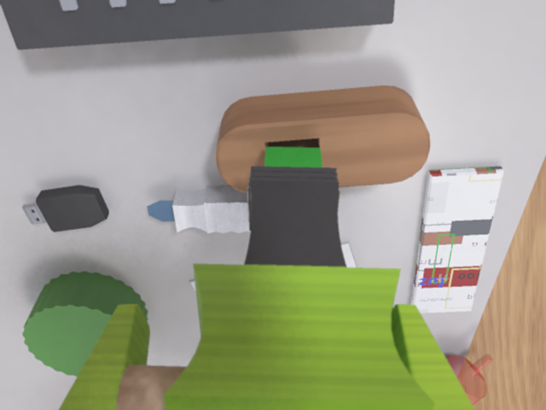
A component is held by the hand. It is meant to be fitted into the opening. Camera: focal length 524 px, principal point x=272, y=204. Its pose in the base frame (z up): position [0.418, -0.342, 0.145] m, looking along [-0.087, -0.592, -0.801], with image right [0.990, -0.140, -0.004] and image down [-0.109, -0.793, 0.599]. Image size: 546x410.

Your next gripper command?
Turn the component 5.8° counterclockwise, as seen from its back end. Then push it straight in.

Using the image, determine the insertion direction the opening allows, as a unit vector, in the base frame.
[0.00, 0.00, -1.00]

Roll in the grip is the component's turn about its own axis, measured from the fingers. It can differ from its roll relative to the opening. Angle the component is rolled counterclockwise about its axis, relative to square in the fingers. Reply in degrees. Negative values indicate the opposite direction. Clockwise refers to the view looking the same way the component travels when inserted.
-0.1

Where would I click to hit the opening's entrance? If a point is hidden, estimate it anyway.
x=292, y=152

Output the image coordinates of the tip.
x=292, y=158

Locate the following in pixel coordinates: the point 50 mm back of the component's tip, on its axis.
x=293, y=287

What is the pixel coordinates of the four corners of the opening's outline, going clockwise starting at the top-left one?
x=264, y=142, x=319, y=137, x=320, y=162, x=267, y=166

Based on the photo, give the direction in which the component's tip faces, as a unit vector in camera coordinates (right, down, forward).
[0.03, -0.58, 0.81]

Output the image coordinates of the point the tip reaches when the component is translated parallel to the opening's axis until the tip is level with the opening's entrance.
x=292, y=152
